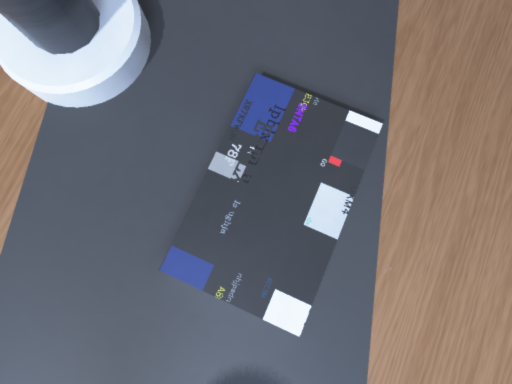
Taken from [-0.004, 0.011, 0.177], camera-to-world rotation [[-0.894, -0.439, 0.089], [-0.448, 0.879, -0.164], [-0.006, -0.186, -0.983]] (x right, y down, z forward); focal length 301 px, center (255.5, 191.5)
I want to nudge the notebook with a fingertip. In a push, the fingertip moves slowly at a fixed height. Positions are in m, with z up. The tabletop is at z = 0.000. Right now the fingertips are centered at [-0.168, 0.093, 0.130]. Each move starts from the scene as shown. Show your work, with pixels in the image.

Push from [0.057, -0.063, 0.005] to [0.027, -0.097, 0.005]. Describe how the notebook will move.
Center of mass: [274, 195]
Path: [222, 95] to [290, 69]
Looking along the push, its line passes 0.070 m left of the center of mass.
Pushing on the left turns it clockwise.
Answer: It slides, and turns clockwise by about 15° (seen from above).

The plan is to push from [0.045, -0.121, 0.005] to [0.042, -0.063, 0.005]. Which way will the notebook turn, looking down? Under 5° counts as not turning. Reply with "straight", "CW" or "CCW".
Center of mass: [274, 195]
Path: [280, 28] to [243, 105]
Looking along the push, its line passes 0.039 m right of the center of mass.
Pushing on the right turns it counterclockwise.
Answer: CCW

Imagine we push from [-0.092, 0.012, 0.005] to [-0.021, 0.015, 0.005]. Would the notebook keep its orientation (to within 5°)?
Center of mass: [274, 195]
Path: [403, 323] to [282, 268]
Looking along the push, its line passes 0.036 m left of the center of mass.
Pushing on the left turns it clockwise.
Answer: No.

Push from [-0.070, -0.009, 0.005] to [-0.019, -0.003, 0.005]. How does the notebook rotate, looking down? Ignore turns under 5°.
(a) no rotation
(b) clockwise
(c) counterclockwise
Center of mass: [274, 195]
Path: [379, 268] to [293, 237]
Looking along the push, its line passes 0.019 m left of the center of mass.
Pushing on the left turns it clockwise.
Answer: b
